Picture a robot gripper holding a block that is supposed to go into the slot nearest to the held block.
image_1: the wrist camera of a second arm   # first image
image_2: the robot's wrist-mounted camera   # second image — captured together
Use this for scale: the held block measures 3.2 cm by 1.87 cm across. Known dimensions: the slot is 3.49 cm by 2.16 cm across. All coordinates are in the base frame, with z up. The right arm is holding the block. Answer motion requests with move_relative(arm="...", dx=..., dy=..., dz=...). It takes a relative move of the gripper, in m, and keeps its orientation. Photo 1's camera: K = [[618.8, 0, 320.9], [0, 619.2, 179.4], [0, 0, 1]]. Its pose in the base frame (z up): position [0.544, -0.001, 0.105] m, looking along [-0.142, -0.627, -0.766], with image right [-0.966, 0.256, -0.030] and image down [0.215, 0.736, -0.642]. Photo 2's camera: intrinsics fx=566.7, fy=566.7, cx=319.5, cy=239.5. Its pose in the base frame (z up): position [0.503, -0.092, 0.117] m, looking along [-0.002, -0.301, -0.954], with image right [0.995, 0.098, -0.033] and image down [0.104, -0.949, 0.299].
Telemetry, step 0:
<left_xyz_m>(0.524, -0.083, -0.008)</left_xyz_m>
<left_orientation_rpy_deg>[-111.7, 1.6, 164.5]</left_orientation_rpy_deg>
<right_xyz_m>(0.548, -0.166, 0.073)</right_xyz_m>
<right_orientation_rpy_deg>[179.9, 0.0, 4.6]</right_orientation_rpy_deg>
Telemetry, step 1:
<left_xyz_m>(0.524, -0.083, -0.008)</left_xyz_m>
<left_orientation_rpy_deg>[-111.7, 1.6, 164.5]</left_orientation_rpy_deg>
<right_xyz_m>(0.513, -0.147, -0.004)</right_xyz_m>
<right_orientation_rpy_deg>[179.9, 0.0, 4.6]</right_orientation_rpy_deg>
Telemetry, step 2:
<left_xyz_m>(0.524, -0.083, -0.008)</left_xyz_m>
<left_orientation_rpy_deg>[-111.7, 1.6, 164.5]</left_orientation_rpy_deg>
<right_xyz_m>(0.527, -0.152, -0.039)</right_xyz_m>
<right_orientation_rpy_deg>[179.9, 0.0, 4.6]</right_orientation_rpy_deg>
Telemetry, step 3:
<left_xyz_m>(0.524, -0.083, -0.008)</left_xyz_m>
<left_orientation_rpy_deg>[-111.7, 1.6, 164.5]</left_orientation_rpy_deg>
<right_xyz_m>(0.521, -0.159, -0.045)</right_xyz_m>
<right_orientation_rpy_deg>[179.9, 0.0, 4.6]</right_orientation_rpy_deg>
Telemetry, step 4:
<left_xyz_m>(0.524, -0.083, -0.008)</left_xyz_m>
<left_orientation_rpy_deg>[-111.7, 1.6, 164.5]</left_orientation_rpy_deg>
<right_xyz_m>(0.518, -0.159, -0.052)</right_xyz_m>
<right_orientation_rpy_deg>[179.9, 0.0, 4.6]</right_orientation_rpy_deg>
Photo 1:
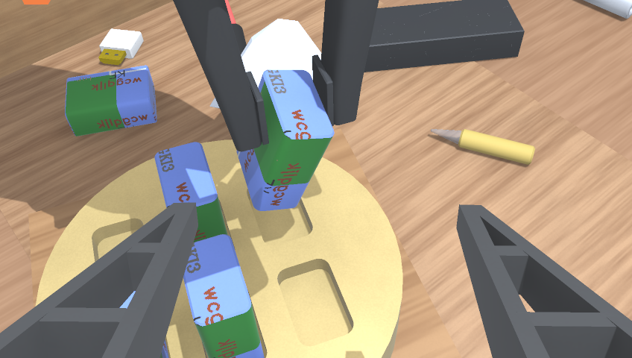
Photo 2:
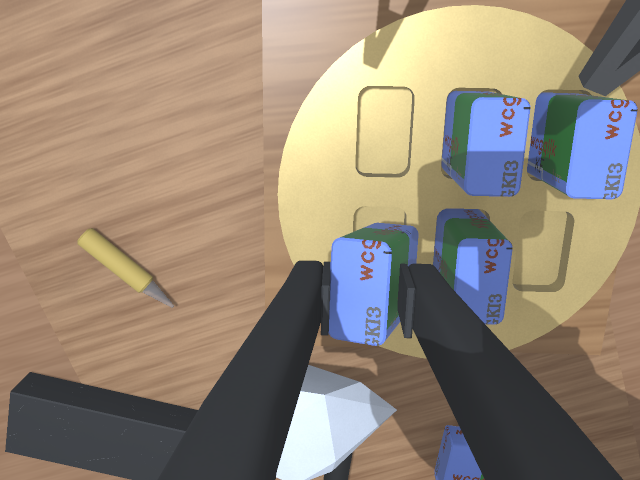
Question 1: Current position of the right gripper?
(0.518, -0.159, -0.052)
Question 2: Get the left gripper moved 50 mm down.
move_relative(arm="left", dx=0.000, dy=0.000, dz=-0.050)
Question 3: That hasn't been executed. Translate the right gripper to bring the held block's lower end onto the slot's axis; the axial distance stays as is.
move_relative(arm="right", dx=-0.003, dy=0.000, dz=0.000)
